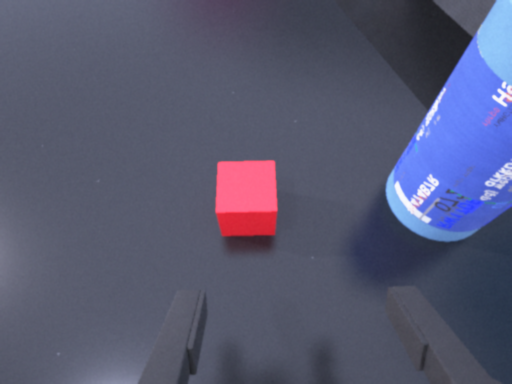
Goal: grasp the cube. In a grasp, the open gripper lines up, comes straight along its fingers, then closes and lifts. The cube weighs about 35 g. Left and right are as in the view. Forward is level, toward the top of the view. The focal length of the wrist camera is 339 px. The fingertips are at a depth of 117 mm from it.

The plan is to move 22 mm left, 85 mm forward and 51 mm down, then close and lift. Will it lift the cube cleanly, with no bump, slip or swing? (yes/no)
yes

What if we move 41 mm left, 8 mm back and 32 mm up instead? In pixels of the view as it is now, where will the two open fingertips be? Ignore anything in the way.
(28, 306) and (271, 301)

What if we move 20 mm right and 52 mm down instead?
(263, 325) and (393, 323)

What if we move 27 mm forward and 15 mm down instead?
(216, 244) and (362, 242)

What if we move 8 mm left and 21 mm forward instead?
(188, 244) and (353, 241)

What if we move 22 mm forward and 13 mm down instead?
(215, 253) and (365, 250)

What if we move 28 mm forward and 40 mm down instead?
(222, 260) and (348, 258)

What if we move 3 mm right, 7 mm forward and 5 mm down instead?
(218, 285) and (387, 282)
